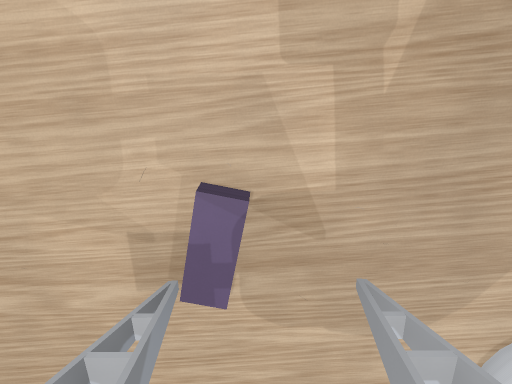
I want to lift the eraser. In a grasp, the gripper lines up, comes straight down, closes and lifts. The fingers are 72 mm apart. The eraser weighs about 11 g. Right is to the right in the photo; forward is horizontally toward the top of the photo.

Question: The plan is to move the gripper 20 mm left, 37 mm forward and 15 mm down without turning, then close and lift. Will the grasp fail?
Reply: Yes.

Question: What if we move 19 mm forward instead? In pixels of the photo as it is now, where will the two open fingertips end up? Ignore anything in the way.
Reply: (174, 244) and (361, 241)
